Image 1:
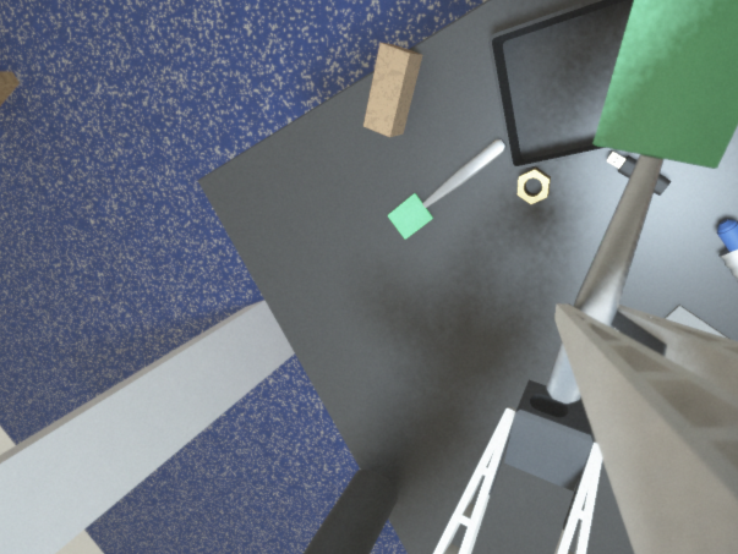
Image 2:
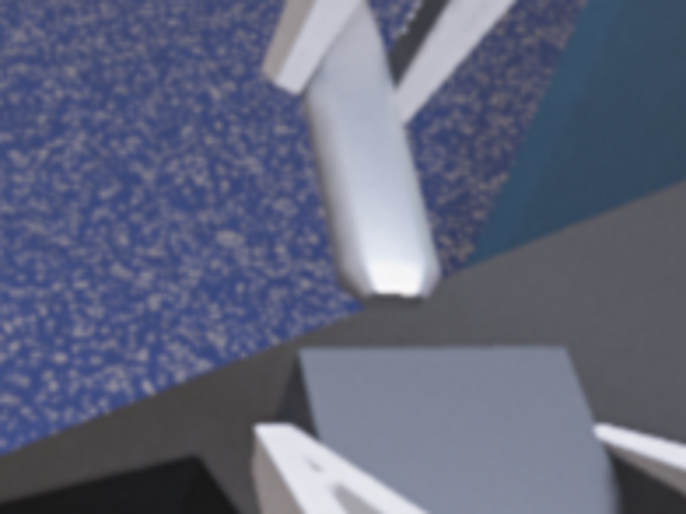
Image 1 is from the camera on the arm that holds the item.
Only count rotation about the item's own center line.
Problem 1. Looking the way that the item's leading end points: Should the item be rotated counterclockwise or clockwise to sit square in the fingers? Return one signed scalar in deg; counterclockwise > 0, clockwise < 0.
25

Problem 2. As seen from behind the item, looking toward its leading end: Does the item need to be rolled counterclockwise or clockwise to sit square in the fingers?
Counterclockwise
